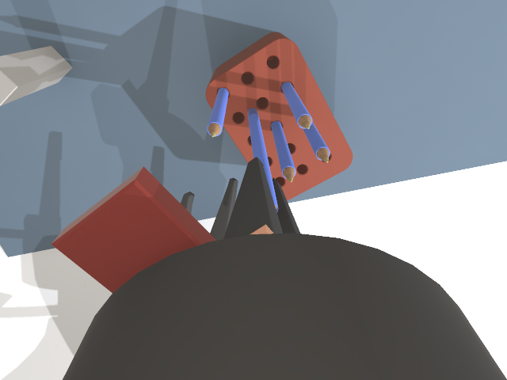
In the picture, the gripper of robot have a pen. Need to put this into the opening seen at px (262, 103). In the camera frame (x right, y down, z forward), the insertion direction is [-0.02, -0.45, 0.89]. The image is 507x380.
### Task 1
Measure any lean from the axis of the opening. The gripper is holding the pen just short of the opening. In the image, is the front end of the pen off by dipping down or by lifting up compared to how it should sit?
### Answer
up
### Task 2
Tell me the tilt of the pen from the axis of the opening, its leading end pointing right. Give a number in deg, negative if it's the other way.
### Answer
-2.0
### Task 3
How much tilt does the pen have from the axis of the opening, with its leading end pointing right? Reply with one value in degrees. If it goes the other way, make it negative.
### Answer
-2.0
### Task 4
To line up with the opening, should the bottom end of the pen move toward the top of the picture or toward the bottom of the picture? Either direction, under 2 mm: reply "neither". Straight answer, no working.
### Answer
Up
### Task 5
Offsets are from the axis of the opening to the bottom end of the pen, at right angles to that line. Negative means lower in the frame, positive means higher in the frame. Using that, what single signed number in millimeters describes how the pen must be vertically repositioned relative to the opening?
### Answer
+6 mm
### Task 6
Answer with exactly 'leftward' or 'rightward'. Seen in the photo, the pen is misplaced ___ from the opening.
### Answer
leftward
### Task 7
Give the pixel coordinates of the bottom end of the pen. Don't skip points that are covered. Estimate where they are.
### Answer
(252, 112)
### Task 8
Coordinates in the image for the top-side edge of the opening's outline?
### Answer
(262, 97)
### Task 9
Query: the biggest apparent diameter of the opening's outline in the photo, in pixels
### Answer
12 px
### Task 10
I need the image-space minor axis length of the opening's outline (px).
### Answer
12 px
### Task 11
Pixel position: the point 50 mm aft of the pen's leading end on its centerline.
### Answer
(257, 141)
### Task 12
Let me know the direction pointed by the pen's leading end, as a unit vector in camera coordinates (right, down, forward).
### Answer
[-0.06, -0.51, 0.86]
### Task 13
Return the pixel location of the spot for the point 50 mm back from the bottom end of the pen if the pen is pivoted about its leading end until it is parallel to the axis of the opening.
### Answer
(254, 135)
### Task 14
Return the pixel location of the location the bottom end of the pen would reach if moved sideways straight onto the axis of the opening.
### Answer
(262, 103)
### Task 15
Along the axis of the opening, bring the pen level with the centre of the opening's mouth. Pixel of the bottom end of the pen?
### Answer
(252, 112)
